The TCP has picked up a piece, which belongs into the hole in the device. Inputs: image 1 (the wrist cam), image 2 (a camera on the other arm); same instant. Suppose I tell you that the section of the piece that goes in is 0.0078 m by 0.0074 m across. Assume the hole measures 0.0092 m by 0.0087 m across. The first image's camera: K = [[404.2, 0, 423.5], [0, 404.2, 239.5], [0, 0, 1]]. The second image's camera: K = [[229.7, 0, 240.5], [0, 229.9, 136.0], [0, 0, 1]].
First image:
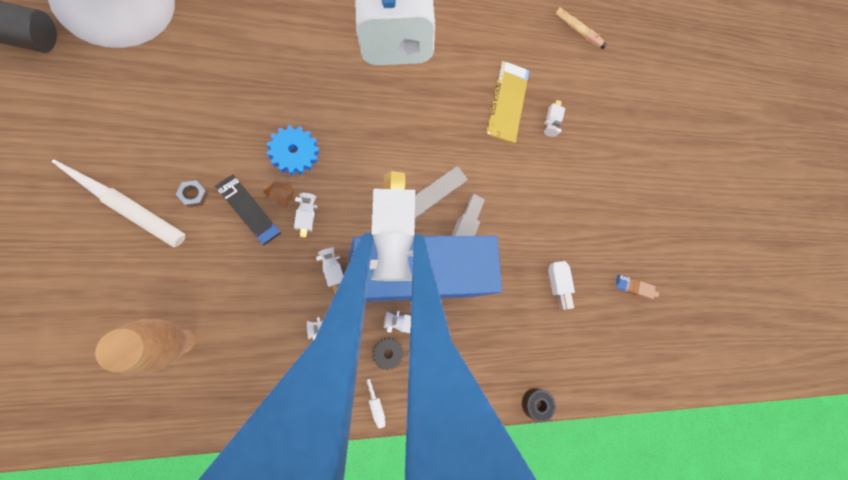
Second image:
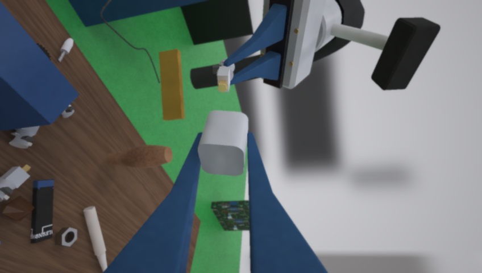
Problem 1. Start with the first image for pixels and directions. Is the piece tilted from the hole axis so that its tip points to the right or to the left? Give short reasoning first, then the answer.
Tip at (395, 174)
30 mm back along its center line: (392, 257)
If it were straight, that would be at (399, 256)
The difference has a component of 7.2 px to the left
At about 2.88 px/mm, that's 7.2 / 2.88 = 2.5 mm
Its rear end leans asin(2.5 / 30) = 5° that way, so its tip points to the right
=> Right
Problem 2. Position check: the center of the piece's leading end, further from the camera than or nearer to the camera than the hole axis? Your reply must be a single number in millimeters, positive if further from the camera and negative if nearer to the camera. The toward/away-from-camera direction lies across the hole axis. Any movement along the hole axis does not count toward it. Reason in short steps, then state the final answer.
The first image: tip at (395, 174), hole at (409, 47)
The second image: tip at (222, 88), hole at (224, 121)
Let g be the gap along the axis, d the offset away from the first image's camera, and s the offset to the right in the first image
s ≈ -7.6 mm
In the first image it looks 41.3 mm out along the axis: 0.78 g + 0.62 d + 0.02 s = 41.3
In the second image it looks -7.4 mm across the axis (right is positive): -0.97 d - 0.23 s = -7.4
Solving: g = 45.6 mm, d = 9.4 mm
=> 9.4
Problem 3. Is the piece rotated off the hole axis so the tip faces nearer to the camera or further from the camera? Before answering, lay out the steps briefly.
If it were straight, the piece would be seen about 68° from end-on
It's seen about 71° from end-on
Its rear end leans 71 - 68 = 3° further from the camera, so its tip points nearer to the camera
=> Nearer
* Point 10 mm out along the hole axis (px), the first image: (410, 71)
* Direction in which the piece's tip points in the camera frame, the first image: [0.02, -0.99, 0.16]
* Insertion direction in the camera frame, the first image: [-0.06, -0.97, 0.22]
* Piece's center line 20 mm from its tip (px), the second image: (224, 76)
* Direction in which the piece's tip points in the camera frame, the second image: [-0.05, 0.67, -0.74]
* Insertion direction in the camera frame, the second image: [-0.11, 0.72, -0.68]
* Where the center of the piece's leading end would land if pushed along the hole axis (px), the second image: (210, 129)
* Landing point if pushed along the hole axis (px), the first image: (389, 64)
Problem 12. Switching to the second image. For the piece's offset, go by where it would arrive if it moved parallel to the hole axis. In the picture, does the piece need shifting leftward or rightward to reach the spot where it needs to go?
It needs shifting rightward.
